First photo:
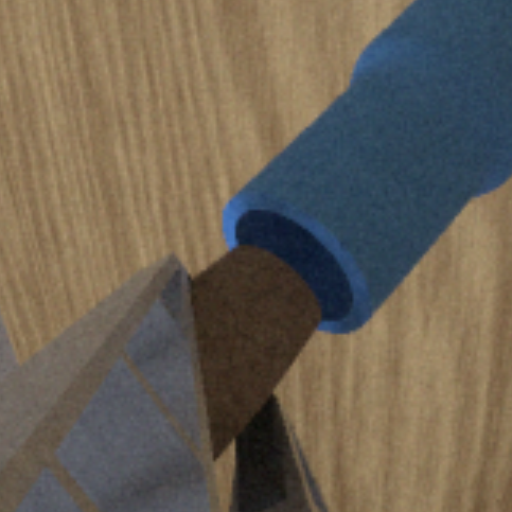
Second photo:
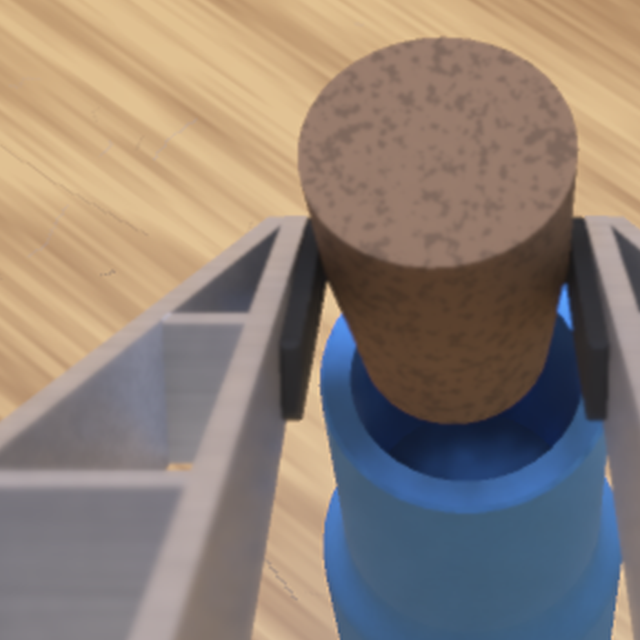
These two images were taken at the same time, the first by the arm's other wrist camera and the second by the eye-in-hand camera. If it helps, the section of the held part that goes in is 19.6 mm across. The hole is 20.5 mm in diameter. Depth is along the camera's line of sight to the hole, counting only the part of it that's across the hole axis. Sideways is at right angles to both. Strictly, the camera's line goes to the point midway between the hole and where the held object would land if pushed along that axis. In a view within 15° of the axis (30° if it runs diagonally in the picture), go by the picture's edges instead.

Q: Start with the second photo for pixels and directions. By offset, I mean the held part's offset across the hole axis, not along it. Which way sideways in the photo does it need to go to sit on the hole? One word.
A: right

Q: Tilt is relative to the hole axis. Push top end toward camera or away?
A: toward

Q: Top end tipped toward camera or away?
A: away

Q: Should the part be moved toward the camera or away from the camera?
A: toward the camera
